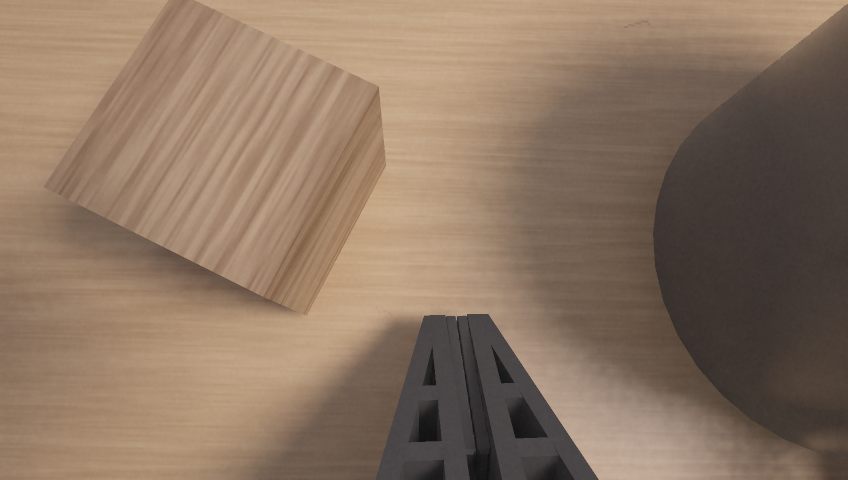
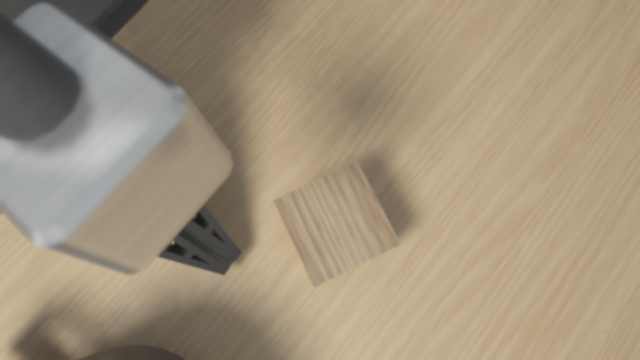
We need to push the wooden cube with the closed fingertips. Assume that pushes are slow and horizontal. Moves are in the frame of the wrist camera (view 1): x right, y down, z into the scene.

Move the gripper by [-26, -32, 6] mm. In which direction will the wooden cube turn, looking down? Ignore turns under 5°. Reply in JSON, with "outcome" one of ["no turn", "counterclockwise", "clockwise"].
{"outcome": "counterclockwise"}

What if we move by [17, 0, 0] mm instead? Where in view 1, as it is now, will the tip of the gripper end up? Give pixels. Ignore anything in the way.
[542, 332]
